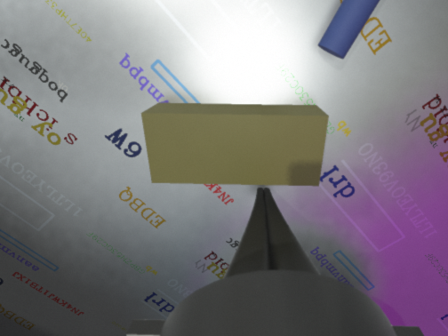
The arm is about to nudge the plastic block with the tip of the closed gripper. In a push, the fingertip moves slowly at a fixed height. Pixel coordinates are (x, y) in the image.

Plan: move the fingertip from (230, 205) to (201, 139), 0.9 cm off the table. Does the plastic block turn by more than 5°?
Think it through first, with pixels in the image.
In the image, it goes mostly up.
The center of mass is at (236, 143).
The push's line passes left of the center of mass.
Pushing up, left of the center of mass, turns it clockwise.
Answer: Yes
